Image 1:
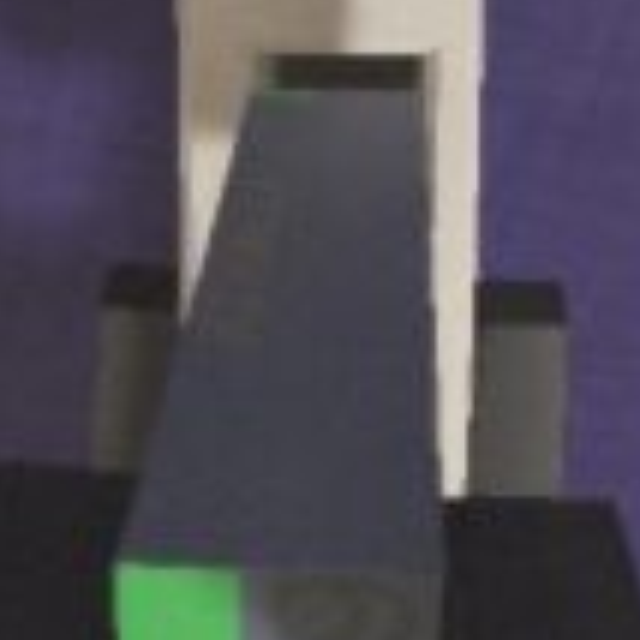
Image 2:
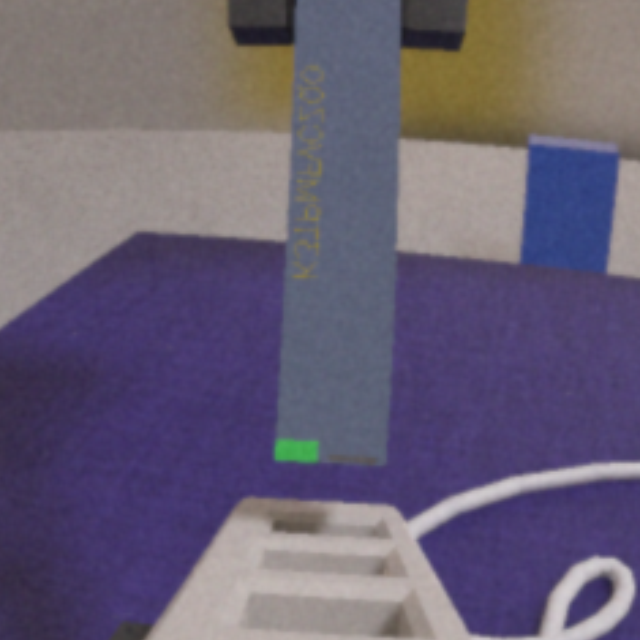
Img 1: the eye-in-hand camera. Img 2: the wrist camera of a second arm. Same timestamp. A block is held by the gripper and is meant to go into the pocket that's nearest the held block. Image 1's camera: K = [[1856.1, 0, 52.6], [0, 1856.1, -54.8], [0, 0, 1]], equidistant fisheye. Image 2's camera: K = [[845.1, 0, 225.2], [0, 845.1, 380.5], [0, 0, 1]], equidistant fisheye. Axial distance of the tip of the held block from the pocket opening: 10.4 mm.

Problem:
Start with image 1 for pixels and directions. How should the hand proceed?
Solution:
It's lined up and straight, so push it straight in.
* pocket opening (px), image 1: (338, 139)
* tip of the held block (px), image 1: (336, 171)
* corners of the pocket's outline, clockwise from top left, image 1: (253, 57), (424, 57), (421, 220), (254, 218)
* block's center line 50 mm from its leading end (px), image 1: (313, 396)
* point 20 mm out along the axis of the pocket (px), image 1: (332, 206)
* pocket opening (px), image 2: (325, 523)
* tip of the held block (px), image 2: (329, 458)
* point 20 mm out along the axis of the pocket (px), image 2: (333, 397)
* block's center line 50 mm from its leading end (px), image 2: (344, 144)
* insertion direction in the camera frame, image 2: [-0.05, 1.00, 0.01]
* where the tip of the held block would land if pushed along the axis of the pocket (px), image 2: (325, 523)
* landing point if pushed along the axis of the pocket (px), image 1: (339, 138)
